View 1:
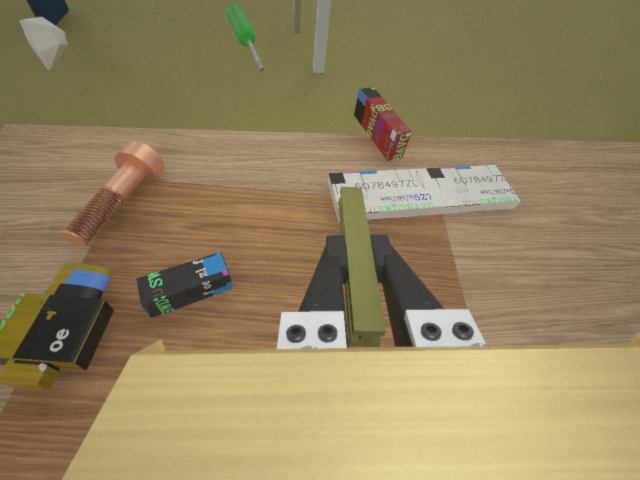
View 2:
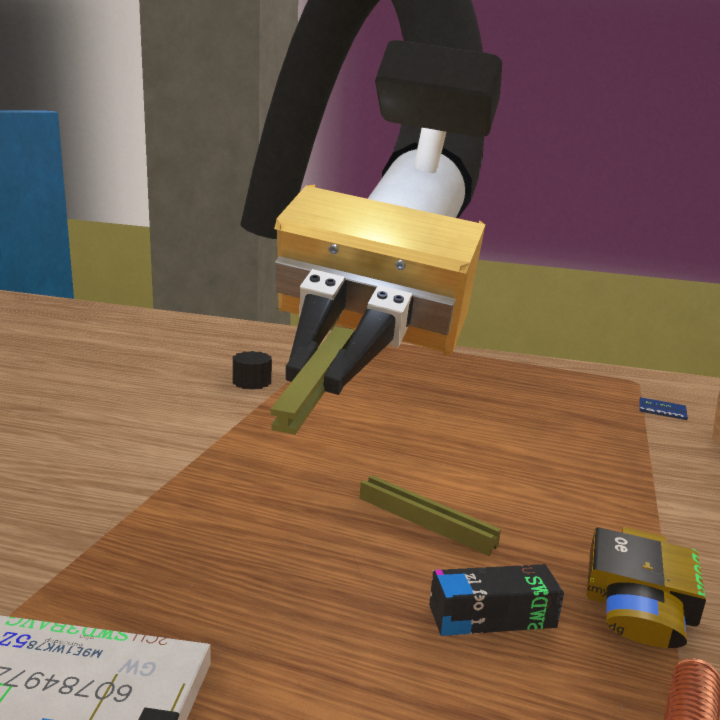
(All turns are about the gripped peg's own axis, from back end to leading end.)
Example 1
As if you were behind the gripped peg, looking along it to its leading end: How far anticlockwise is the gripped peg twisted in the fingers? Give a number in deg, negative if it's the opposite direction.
-6.5
